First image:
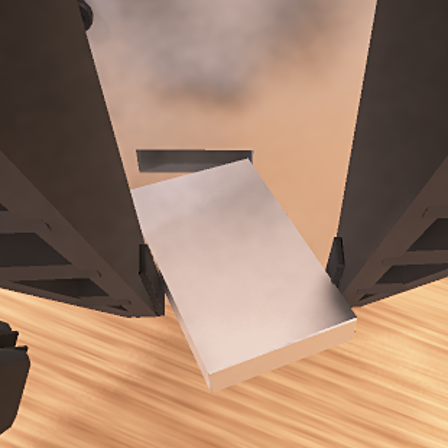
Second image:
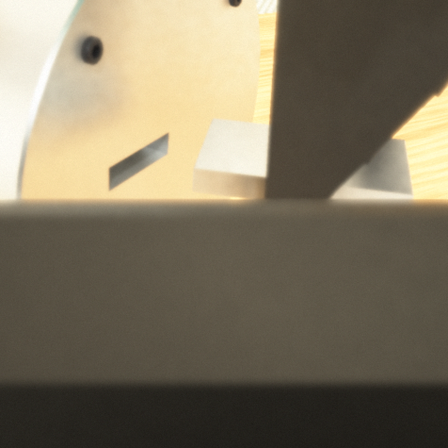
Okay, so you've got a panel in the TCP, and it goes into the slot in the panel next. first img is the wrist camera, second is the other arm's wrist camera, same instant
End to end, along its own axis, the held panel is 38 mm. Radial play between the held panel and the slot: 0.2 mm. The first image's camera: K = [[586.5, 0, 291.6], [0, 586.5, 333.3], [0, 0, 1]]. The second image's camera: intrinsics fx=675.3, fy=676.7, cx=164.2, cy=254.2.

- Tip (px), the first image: (188, 185)
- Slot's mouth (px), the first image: (195, 161)
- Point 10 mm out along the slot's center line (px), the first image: (195, 195)
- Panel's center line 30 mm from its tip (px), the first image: (260, 311)
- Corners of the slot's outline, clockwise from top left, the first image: (135, 149), (253, 150), (252, 173), (139, 172)
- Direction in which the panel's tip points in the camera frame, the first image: [-0.43, -0.73, 0.53]
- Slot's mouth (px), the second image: (140, 160)
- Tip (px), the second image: (203, 153)
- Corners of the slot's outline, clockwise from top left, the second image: (108, 167), (169, 131), (167, 153), (108, 191)
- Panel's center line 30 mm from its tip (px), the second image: (360, 172)
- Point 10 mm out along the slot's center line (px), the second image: (180, 173)
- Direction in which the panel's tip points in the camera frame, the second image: [-0.98, -0.14, 0.16]
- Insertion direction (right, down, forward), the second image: [-0.84, -0.33, 0.43]
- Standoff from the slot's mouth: 15 mm
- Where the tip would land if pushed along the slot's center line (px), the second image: (139, 133)
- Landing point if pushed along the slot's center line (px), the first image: (190, 132)

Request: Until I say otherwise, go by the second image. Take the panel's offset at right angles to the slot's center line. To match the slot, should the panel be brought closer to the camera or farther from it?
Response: Farther

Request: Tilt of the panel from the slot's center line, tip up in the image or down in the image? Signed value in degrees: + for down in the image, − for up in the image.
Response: 11

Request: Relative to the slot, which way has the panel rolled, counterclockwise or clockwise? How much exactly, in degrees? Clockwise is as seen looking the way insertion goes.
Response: Counterclockwise, 2°

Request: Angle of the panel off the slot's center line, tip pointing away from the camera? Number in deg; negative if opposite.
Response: -18

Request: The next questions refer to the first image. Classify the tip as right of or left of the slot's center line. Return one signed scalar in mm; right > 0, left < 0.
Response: -1
